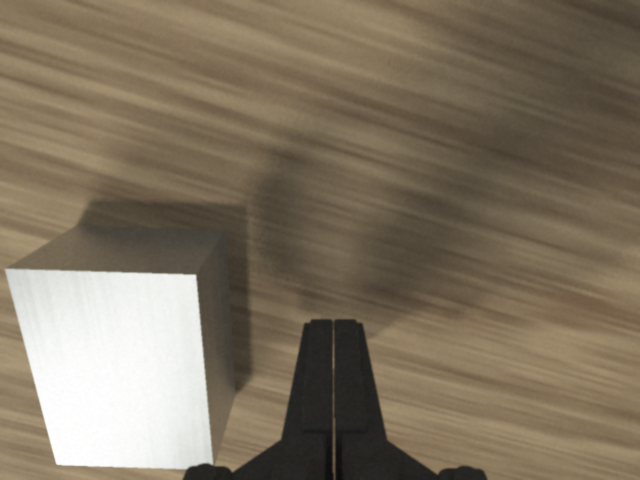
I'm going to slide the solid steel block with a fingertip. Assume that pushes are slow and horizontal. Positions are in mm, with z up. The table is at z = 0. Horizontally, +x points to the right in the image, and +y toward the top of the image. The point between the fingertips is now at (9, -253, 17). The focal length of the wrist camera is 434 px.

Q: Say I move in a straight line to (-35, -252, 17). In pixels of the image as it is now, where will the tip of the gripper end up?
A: (179, 349)

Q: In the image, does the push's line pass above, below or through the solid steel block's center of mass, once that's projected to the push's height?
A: Through it

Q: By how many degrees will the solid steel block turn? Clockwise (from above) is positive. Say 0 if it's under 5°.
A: 0

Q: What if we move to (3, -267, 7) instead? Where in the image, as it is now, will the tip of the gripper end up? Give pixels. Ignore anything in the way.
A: (313, 369)
